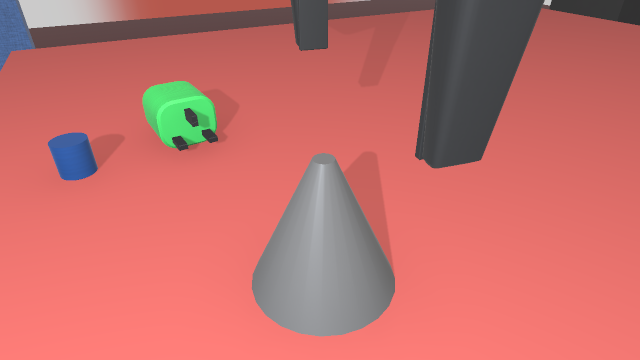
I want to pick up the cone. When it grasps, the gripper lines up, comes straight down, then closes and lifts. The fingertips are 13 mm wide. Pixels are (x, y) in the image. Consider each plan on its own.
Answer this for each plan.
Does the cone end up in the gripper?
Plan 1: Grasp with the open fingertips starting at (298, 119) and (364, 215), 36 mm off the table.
No.
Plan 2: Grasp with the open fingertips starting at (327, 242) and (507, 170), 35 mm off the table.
No.
